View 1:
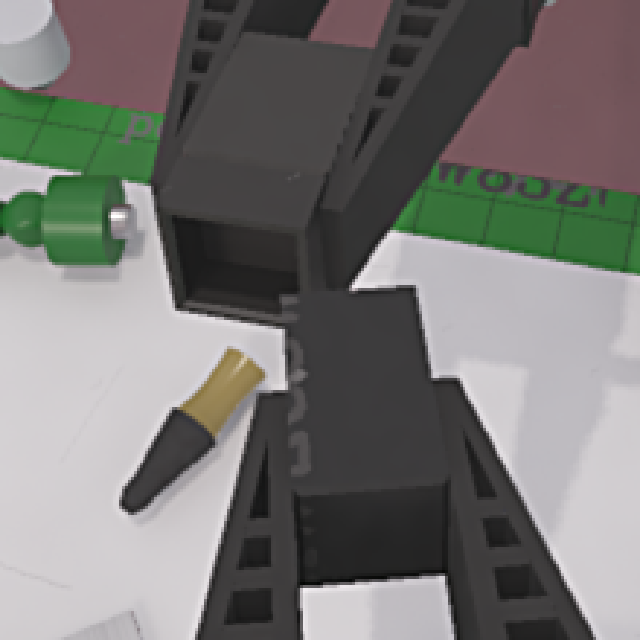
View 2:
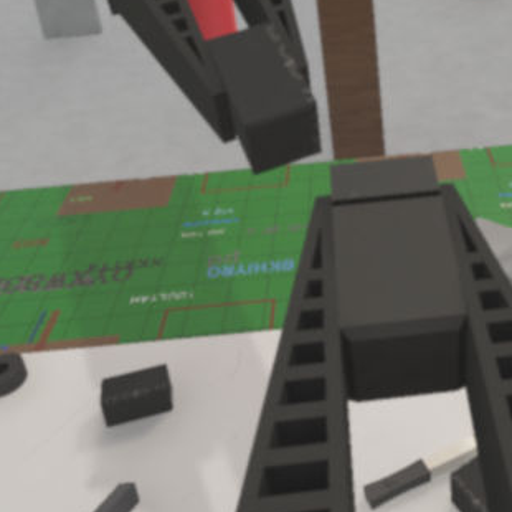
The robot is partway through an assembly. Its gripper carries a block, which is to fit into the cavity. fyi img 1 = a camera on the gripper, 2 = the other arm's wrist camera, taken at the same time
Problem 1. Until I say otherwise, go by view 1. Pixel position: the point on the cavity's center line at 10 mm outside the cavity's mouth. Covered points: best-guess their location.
(213, 324)

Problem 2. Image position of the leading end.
(350, 335)

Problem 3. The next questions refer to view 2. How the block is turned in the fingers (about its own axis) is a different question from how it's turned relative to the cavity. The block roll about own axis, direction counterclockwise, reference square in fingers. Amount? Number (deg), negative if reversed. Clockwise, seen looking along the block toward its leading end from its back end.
0

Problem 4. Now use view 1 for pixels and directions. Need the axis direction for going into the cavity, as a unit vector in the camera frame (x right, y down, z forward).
[0.23, -0.69, 0.68]

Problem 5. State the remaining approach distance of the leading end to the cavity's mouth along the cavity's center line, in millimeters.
13.5 mm

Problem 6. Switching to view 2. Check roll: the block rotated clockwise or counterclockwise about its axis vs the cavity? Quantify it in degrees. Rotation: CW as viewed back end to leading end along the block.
0°

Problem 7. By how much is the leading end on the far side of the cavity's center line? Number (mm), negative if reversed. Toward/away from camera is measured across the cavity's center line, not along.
-6.1

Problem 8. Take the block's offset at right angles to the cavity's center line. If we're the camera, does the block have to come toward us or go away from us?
away from us

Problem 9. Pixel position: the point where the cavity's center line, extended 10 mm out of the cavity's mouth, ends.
(379, 165)

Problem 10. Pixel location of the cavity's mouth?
(383, 196)

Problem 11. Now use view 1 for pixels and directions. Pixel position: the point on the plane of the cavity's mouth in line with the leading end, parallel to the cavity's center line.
(375, 260)

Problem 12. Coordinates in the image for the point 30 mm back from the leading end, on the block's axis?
(371, 518)

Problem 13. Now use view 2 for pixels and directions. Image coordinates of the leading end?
(286, 141)

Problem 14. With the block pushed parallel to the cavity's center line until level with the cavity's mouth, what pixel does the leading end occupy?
(285, 183)

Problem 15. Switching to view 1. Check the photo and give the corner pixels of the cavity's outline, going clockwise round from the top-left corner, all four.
(168, 218), (292, 237), (300, 323), (185, 304)

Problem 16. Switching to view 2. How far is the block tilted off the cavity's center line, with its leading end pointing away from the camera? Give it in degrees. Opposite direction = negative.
7

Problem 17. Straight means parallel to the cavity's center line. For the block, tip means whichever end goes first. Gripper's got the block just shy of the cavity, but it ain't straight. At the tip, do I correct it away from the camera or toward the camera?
Toward

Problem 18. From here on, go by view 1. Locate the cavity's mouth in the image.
(236, 272)

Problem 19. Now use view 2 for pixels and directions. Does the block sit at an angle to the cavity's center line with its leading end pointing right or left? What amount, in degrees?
right, 19°

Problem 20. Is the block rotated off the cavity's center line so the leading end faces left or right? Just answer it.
right

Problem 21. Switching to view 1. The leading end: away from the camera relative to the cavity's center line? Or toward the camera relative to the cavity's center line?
toward

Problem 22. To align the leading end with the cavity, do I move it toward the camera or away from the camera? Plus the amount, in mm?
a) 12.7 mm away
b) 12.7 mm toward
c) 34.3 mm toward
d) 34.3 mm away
a
